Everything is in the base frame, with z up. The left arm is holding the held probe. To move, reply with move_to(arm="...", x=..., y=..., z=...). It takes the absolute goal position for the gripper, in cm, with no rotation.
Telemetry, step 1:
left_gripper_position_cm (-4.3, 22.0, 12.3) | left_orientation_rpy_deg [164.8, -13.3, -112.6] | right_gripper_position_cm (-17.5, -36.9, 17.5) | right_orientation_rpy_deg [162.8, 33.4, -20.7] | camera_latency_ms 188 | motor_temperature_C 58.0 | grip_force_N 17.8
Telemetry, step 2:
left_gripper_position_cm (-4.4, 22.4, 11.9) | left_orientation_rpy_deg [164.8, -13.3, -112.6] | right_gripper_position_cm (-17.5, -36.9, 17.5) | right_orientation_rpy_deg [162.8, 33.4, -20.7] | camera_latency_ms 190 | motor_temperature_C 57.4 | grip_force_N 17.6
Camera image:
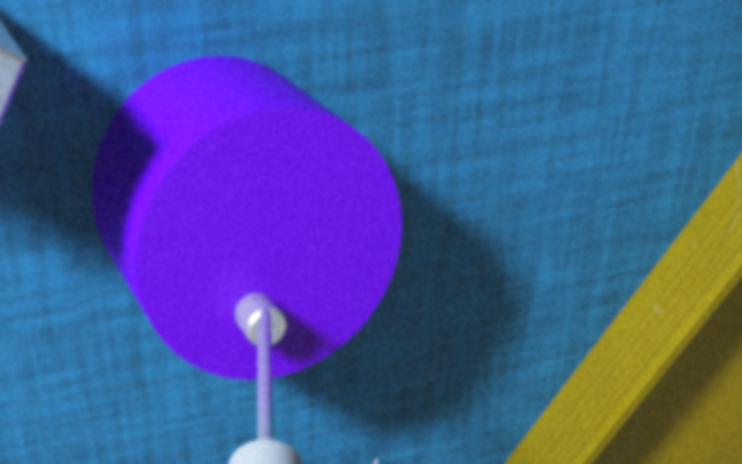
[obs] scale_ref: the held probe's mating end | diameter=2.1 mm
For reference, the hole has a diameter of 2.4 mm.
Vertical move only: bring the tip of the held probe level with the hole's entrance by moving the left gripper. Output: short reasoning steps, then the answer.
Now at (-4.4, 22.4, 11.9)
Move by (0.0, 0.0, -0.3)
x: -4.4 + 0.0 = -4.4
y: 22.4 + 0.0 = 22.4
z: 11.9 - 0.3 = 11.6
Answer: move_to(arm="left", x=-4.4, y=22.4, z=11.6)
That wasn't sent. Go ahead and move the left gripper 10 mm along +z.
move_to(arm="left", x=-4.4, y=22.4, z=12.9)
